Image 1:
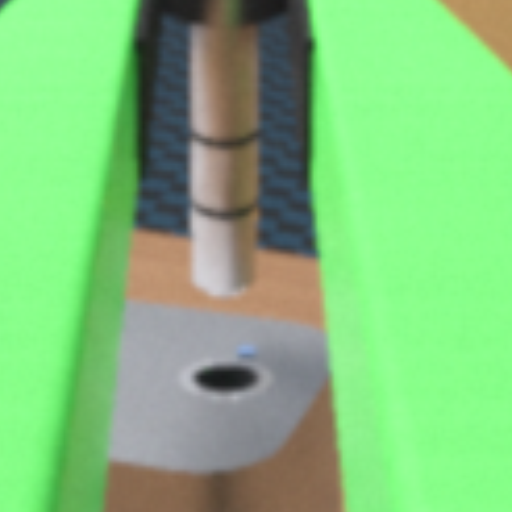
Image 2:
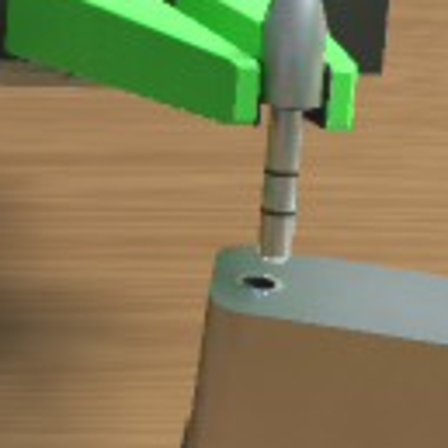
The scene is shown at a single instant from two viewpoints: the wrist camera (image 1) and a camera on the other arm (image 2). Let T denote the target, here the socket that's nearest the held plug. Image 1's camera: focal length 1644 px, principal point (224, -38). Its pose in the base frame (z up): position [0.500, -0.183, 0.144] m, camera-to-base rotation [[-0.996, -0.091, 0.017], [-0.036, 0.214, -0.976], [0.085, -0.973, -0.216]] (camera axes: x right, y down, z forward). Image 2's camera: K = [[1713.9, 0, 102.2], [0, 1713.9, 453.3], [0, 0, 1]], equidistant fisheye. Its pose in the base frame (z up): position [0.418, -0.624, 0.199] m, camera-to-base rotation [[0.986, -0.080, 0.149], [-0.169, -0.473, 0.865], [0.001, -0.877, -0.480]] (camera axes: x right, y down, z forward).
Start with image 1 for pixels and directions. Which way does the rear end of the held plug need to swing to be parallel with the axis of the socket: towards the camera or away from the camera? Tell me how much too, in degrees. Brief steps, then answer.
If it were straight, the held plug would be seen about 68° from end-on
It's seen about 60° from end-on
Its rear end leans 68 - 60 = 8° towards the camera, so its leading end points away from the camera
Answer: 8° away

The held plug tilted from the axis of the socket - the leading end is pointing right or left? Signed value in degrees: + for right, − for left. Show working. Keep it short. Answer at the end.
Leading end at (224, 285)
20 mm back along its center line: (224, 101)
If it were straight, that would be at (223, 91)
The difference has a component of 1.5 px right
At about 10.35 px/mm, that's 1.5 / 10.35 = 0.1 mm
Its rear end leans asin(0.1 / 20) = 0° that way
Answer: 0

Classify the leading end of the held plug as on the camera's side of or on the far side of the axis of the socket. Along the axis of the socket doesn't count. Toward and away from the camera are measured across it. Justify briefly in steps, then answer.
Image 1: leading end at (224, 285), socket at (226, 378)
Image 2: leading end at (273, 259), socket at (259, 282)
Let g be the gap along the axis, d the offset away from image 1's camera, and s the offset to the right in image 1
s ≈ -0.1 mm
In image 1 it looks 9.0 mm out along the axis: 0.91 g + 0.42 d = 9.0
In image 2 it looks 4.8 mm out along the axis: 0.92 g - 0.37 d - 0.13 s = 4.8
Solving: g = 7.4 mm, d = 5.4 mm
Answer: Far side
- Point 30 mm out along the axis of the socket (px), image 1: (223, 79)
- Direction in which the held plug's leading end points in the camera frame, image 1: [0.00, 0.94, 0.33]
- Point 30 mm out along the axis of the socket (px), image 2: (281, 136)
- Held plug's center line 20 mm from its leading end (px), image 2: (282, 155)
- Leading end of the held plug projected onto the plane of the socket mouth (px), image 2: (268, 294)
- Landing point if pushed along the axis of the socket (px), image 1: (225, 354)

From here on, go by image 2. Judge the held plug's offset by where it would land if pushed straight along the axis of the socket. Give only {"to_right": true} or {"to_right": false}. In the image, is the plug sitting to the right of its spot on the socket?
{"to_right": true}

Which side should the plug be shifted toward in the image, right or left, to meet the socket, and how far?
Left, 2.0 mm

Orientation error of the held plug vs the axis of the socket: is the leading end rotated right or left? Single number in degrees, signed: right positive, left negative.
3

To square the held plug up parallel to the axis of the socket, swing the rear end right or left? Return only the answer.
Right
